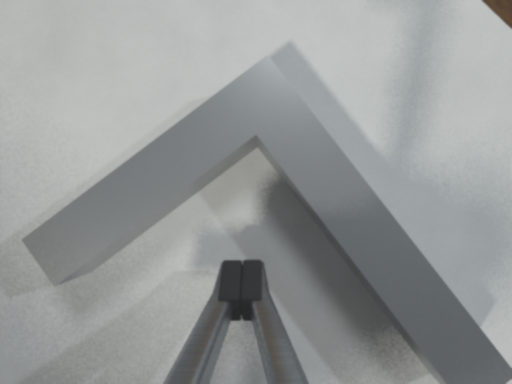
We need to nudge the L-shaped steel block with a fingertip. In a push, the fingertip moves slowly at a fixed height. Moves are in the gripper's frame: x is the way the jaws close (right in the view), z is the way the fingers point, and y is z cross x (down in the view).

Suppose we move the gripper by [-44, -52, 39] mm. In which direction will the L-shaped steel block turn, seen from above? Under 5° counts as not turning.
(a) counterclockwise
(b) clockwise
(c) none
b

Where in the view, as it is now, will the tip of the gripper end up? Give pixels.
[142, 129]

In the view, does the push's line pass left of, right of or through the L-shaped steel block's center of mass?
Left of it
